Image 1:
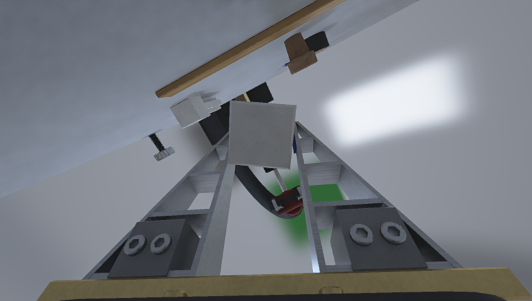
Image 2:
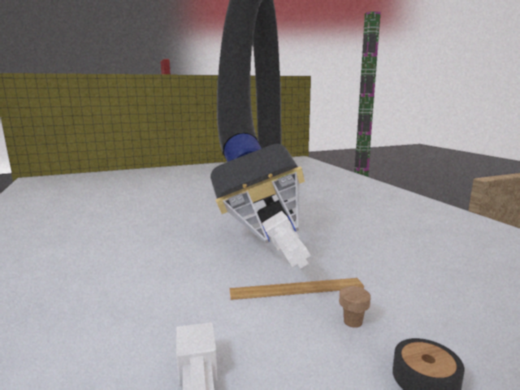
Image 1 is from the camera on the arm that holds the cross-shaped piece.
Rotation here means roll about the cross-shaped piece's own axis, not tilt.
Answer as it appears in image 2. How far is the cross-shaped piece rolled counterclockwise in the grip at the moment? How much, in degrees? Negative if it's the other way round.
10
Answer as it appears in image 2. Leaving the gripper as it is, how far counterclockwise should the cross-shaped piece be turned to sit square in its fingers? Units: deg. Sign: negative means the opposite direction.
-10
